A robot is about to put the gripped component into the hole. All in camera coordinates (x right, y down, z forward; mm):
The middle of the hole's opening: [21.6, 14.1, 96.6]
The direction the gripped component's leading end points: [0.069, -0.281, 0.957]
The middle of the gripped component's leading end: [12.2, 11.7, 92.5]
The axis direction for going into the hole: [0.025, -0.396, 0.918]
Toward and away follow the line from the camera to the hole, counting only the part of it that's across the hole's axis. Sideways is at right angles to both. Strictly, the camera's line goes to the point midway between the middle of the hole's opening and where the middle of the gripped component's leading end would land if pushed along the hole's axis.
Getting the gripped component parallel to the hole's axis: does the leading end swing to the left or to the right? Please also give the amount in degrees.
0°
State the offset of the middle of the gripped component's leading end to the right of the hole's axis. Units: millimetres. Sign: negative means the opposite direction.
-7.8
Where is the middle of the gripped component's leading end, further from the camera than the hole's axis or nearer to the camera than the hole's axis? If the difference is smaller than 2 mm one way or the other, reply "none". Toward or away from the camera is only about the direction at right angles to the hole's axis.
Nearer
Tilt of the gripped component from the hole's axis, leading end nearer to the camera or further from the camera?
Further
